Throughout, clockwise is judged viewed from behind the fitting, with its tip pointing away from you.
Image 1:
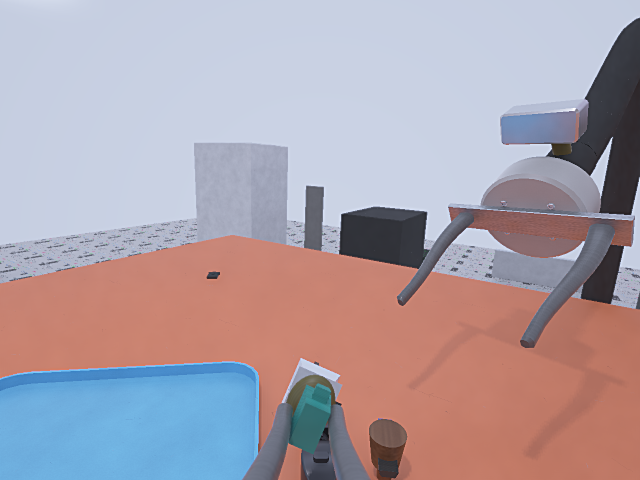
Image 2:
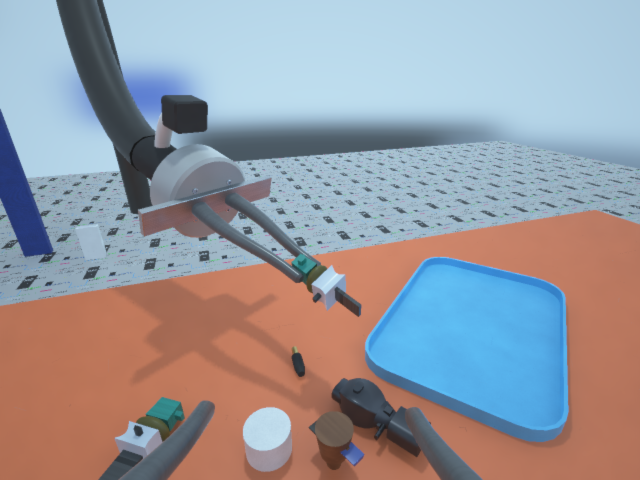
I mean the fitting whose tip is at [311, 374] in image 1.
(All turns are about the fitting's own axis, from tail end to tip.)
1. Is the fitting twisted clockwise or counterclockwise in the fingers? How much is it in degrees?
clockwise, 21°
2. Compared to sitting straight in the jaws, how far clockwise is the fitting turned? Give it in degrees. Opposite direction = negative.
21
